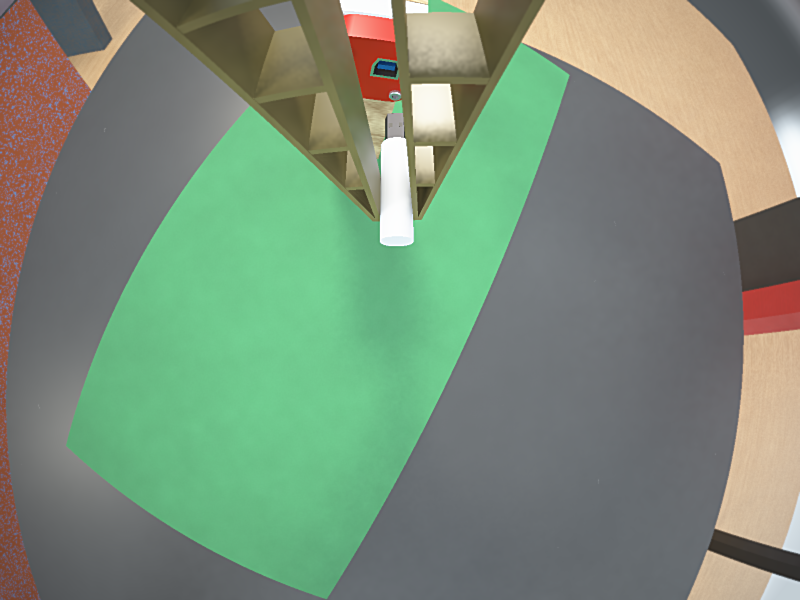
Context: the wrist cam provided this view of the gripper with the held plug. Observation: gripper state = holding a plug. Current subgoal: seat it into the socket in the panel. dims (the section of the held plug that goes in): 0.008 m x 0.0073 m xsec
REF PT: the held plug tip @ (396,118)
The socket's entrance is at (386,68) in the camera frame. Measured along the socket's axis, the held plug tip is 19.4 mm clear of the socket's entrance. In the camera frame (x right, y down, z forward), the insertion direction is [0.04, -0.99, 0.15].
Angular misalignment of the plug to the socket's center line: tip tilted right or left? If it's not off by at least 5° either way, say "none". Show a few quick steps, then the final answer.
Tip at (396,118)
30 mm back along its center line: (396,190)
If it were straight, that would be at (392,190)
The difference has a component of 4.2 px right
At about 3.08 px/mm, that's 4.2 / 3.08 = 1.4 mm
Its back end leans asin(1.4 / 30) = 3° that way, so its tip points left
Answer: none

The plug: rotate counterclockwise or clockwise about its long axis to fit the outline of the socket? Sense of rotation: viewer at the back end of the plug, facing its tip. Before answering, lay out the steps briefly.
Across its tip, its midline runs from (385,119) to (407,118)
Matched to the socket, that would run from (385,117) to (407,120)
So it's rolled about 15° counterclockwise
Answer: clockwise

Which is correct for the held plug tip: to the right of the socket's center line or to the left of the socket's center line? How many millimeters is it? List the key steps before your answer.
Tip at (396,118), socket at (386,68)
Gap along the axis ≈ 19.4 mm
Pushed straight in, it lands at (398,81)
Its miss has a component of 13.4 px right
Scale that way ≈ 2.64 px/mm
Offset = 13.4 / 2.64 = 5.1 mm
Answer: right, 5.1 mm

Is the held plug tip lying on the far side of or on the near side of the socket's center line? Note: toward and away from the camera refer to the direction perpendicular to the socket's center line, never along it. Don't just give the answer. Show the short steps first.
Tip at (396,118), socket at (386,68)
Gap along the axis ≈ 19.4 mm
Pushed straight in, it lands at (398,81)
Its miss has a component of 12.1 px to the far side
Scale that way ≈ 1.75 px/mm
Offset = 12.1 / 1.75 = 6.9 mm
Answer: far side

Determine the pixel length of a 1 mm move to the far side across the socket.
1.8

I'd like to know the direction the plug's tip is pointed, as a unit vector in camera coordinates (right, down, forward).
[-0.01, -0.99, 0.15]
